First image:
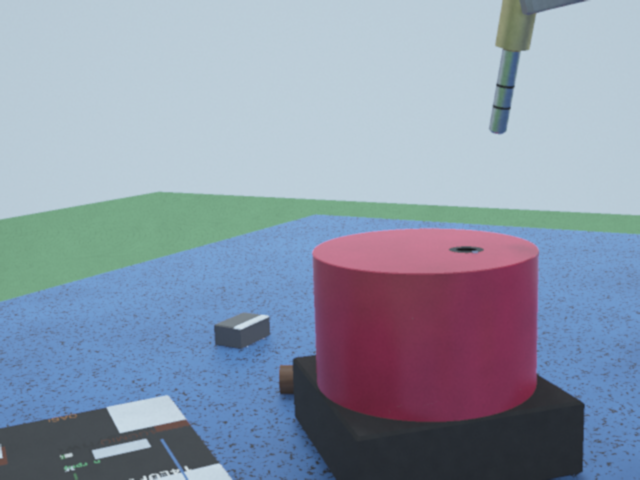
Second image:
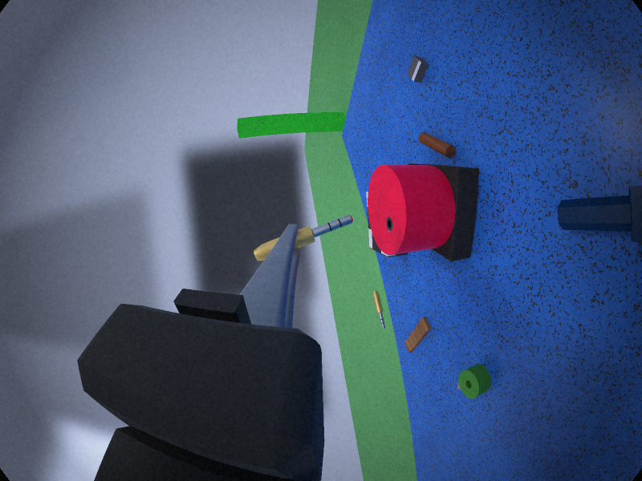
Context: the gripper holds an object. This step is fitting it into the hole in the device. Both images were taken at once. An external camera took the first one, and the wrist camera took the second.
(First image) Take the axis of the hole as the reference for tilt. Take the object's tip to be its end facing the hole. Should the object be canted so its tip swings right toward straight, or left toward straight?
Right
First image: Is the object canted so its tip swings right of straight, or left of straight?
Left
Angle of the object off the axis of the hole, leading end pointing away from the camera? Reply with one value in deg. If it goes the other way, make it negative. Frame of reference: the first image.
12
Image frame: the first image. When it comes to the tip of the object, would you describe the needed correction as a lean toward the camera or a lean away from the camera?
Toward
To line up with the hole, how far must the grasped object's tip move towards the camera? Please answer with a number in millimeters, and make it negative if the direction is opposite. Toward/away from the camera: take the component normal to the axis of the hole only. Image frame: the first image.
19
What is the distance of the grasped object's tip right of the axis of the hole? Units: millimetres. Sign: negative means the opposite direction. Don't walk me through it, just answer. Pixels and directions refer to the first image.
10
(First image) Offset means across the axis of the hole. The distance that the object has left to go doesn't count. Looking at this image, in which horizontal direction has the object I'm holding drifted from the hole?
To the right.
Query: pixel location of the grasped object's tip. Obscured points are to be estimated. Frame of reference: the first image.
(497, 132)
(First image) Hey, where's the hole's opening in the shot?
(466, 249)
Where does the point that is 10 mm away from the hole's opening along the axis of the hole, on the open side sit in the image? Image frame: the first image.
(466, 220)
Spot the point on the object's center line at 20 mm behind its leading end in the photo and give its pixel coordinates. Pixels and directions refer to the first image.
(507, 76)
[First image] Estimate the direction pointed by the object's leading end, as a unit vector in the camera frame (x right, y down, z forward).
[-0.08, 0.91, 0.42]
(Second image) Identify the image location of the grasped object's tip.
(351, 218)
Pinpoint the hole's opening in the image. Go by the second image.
(389, 224)
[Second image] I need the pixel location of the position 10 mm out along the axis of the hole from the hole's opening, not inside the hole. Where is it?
(378, 225)
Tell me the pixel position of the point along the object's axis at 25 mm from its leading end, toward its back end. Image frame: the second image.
(318, 231)
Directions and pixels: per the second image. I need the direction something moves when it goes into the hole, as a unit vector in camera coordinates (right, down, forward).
[0.98, -0.11, 0.16]
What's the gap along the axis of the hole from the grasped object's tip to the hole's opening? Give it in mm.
39 mm
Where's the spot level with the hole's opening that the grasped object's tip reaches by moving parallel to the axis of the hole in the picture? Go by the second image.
(400, 214)
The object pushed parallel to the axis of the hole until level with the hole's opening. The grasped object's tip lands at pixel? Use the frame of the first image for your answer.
(496, 239)
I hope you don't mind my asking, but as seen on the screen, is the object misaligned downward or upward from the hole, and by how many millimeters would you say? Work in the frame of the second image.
Upward, 7 mm
